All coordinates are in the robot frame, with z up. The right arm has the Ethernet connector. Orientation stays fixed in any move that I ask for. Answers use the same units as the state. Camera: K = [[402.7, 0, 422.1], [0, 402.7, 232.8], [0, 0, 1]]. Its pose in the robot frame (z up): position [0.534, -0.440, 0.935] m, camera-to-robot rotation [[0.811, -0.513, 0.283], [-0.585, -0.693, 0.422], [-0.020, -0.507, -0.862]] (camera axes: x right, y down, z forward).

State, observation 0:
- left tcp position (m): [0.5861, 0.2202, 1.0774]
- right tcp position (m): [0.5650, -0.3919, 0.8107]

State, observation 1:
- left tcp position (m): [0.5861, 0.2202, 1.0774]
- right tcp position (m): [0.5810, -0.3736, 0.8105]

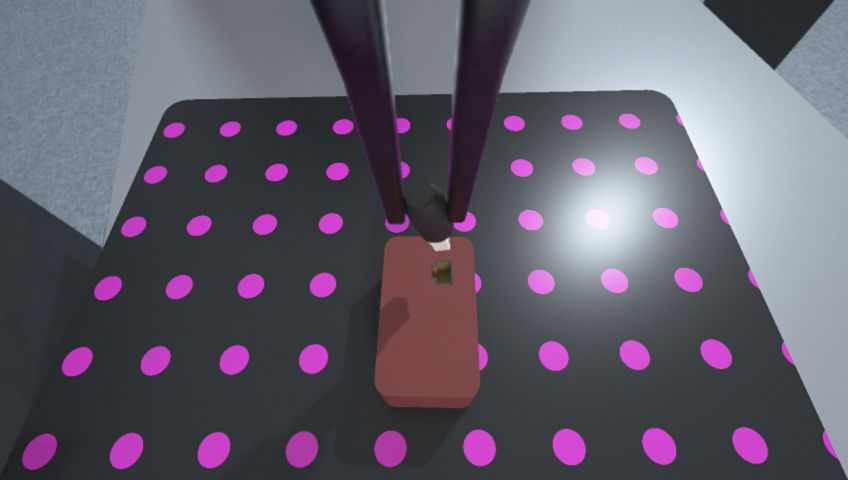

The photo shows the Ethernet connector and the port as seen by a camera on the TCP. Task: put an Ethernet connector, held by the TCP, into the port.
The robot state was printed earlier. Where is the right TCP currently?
[0.5810, -0.3736, 0.8105]
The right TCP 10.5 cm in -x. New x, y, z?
[0.4760, -0.3736, 0.8105]
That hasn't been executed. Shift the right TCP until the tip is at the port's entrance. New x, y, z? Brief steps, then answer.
Now at [0.5810, -0.3736, 0.8105]
Move by [-0.0005, -0.0032, -0.0296]
x: 0.5810 - 0.0005 = 0.5805
y: -0.3736 - 0.0032 = -0.3768
z: 0.8105 - 0.0296 = 0.7809
=> [0.5805, -0.3768, 0.7809]
